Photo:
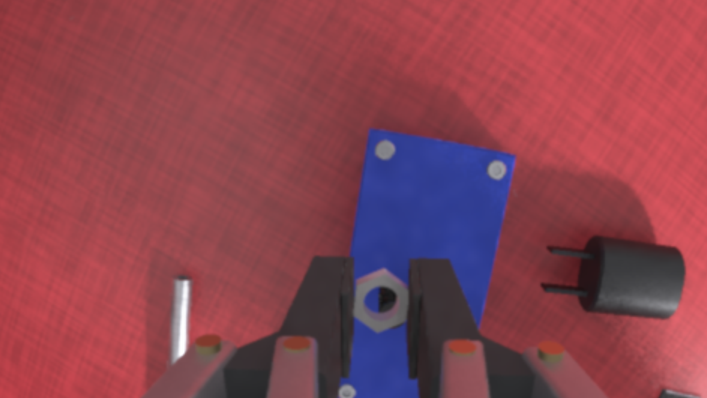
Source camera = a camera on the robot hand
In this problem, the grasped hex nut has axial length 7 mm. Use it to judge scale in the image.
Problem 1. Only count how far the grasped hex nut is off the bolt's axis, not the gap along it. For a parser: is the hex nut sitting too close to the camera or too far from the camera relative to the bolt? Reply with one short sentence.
It is too close to the camera.

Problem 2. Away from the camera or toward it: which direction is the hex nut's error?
Toward the camera.

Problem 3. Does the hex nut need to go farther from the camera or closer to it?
Farther from the camera, by 8 mm.

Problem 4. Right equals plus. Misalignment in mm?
-3 mm

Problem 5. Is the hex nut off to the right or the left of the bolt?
It's off to the left.

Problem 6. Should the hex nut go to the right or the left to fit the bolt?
It should go to the right.
